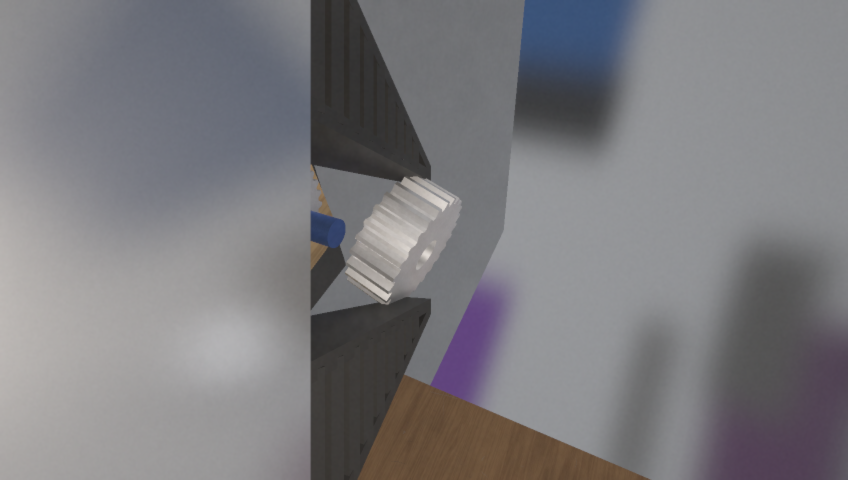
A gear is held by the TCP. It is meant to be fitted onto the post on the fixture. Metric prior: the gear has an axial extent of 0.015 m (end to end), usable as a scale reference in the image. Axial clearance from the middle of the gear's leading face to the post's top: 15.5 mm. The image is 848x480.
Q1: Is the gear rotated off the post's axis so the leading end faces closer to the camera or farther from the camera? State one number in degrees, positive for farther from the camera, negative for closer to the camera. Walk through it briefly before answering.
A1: Leading end at (387, 229)
10 mm back along its center line: (413, 246)
If it were straight, that would be at (416, 238)
The difference has a component of 1.4 px farther from the camera
At about 1.22 px/mm, that's 1.4 / 1.22 = 1.1 mm
Its rear end leans asin(1.1 / 10) = 6° that way, so its leading end points closer to the camera
So: -6
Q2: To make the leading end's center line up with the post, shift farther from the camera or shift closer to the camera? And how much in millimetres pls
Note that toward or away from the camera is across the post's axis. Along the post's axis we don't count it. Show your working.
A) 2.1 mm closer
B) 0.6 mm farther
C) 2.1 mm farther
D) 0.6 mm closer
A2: Leading end at (387, 229), post at (336, 233)
Gap along the axis ≈ 15.5 mm
Pushed straight on, it lands at (345, 217)
Its miss has a component of 3.6 px farther from the camera
Scale that way ≈ 1.7 px/mm
Offset = 3.6 / 1.7 = 2.1 mm
So: A
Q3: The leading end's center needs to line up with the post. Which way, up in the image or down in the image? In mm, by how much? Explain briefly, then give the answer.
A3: Leading end at (387, 229), post at (336, 233)
Gap along the axis ≈ 15.5 mm
Pushed straight on, it lands at (345, 217)
Its miss has a component of 17.9 px up in the image
Scale that way ≈ 3.13 px/mm
Offset = 17.9 / 3.13 = 5.7 mm
So: 5.7 mm down
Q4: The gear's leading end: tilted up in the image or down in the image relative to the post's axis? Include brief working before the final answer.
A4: Leading end at (387, 229)
10 mm back along its center line: (413, 246)
If it were straight, that would be at (416, 238)
The difference has a component of 9.1 px down in the image
At about 3.32 px/mm, that's 9.1 / 3.32 = 2.7 mm
Its rear end leans asin(2.7 / 10) = 16° that way, so its leading end points up in the image
So: Up
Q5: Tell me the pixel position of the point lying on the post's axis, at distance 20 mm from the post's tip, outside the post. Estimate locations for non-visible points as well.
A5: (391, 250)
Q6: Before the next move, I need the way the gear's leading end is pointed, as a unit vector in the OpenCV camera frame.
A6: [-0.82, -0.52, 0.24]
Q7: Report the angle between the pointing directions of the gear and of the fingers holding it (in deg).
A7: 98
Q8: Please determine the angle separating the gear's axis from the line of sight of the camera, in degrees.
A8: 71
